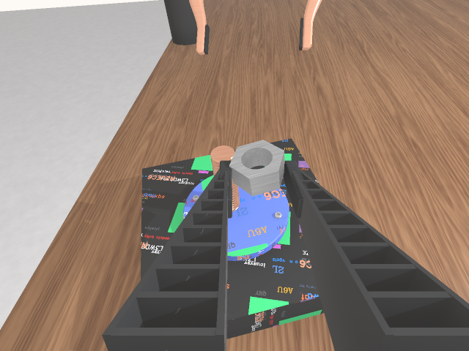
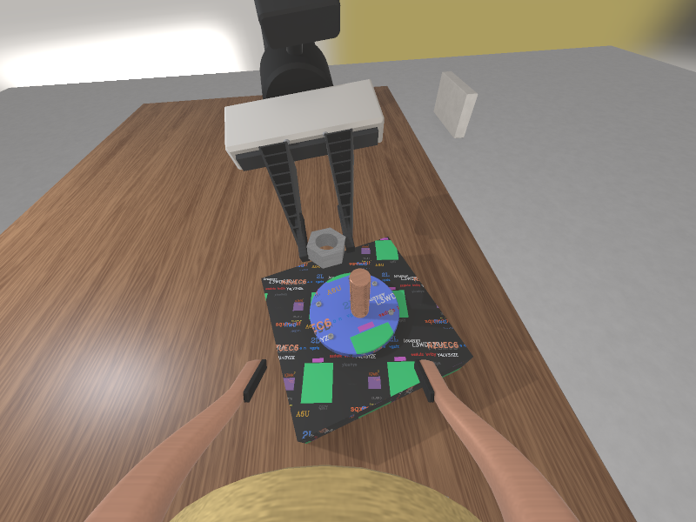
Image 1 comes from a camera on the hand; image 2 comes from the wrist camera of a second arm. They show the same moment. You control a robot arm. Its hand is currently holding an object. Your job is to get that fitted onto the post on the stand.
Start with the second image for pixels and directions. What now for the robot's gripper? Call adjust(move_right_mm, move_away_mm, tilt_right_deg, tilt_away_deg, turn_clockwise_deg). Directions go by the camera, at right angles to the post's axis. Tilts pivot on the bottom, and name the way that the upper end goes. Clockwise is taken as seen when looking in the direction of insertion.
adjust(23.2, -21.9, -5, 0, 0)

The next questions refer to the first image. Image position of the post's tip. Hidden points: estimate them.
[222, 153]

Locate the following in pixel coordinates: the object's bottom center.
[259, 176]

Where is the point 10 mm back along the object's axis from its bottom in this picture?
[257, 163]

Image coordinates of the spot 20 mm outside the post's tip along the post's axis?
[219, 126]

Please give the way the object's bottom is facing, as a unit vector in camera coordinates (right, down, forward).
[0.17, 0.68, 0.71]

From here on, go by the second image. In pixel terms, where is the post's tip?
[360, 276]

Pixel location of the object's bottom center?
[326, 253]

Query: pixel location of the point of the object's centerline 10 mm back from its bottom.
[326, 244]

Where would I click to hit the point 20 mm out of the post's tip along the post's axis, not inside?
[360, 259]

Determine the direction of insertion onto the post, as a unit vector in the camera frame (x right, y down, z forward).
[0.03, 0.62, 0.78]

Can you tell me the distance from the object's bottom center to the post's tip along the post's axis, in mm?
2.7 mm

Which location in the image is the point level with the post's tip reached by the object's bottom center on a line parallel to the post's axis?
[327, 255]

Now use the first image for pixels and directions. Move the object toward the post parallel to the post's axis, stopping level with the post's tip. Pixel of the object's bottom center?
[259, 179]

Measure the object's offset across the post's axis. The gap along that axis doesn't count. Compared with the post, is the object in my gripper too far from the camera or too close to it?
It's too close to the camera.

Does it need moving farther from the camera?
Yes.

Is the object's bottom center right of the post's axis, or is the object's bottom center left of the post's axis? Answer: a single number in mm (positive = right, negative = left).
20.4

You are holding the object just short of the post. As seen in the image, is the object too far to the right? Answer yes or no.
Yes
